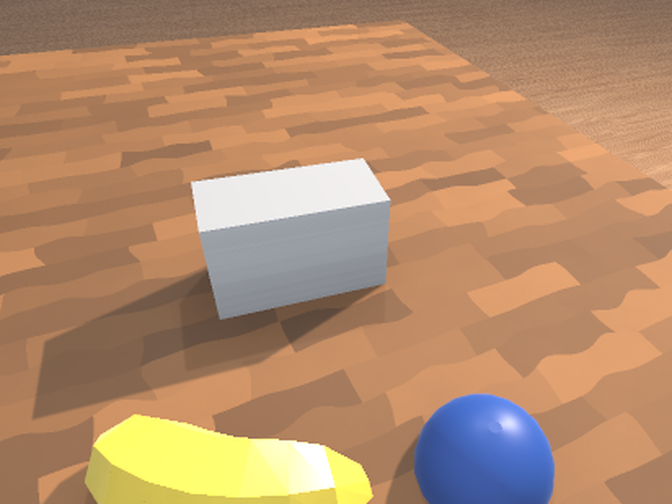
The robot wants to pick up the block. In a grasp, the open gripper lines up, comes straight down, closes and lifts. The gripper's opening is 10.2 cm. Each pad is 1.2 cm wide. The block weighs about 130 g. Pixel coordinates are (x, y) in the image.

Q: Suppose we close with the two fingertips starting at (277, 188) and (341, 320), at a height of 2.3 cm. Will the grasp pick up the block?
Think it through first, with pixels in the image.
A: Way in: clear.
The fingers overlap it by 2.6 cm from their tips.
Width at the pads: 3.8 cm
Once gripped, the pads press on it head-on.
Weight: about 130 g
Center of mass: (294, 235), 0.3 cm horizontally from the middle of where it's gripped
The pads can hold that.
Answer: Yes.
